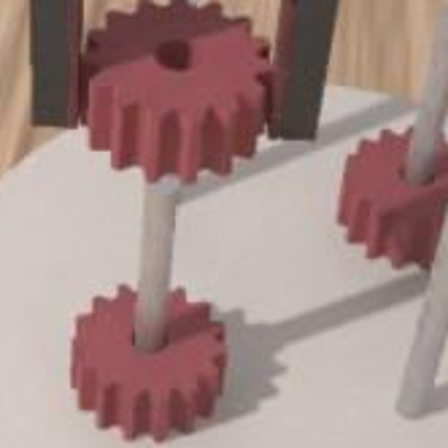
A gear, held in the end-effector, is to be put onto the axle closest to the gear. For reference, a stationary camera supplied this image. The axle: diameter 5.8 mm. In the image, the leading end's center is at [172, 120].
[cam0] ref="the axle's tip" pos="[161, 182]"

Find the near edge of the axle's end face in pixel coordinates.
[160, 194]
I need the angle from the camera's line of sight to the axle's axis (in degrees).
46
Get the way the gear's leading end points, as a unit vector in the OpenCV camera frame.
[0.01, 0.64, 0.77]
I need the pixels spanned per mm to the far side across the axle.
4.1
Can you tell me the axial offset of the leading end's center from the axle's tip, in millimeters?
18.3
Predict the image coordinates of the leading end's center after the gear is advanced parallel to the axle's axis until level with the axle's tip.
[165, 201]
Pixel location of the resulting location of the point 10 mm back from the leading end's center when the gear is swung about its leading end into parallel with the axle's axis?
[176, 71]
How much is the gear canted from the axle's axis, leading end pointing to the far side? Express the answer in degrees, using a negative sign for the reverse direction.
0
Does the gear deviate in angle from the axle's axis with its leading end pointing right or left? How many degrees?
0°
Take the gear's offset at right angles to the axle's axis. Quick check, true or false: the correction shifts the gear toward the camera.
False
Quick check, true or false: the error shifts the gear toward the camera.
True
